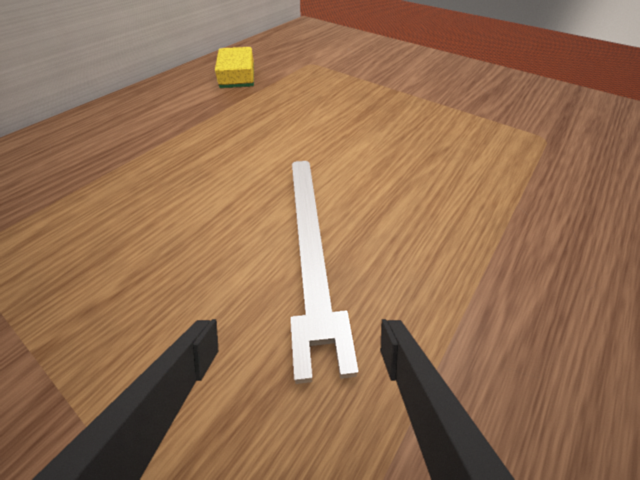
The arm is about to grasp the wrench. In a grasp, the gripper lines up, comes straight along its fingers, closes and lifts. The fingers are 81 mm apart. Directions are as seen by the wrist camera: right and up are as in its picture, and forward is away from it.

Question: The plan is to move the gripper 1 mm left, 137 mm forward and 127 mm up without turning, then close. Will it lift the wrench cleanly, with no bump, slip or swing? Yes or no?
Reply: No

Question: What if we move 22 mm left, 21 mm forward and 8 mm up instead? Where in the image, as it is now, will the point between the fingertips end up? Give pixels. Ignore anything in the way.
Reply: [262, 308]

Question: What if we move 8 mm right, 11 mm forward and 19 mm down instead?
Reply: [316, 363]
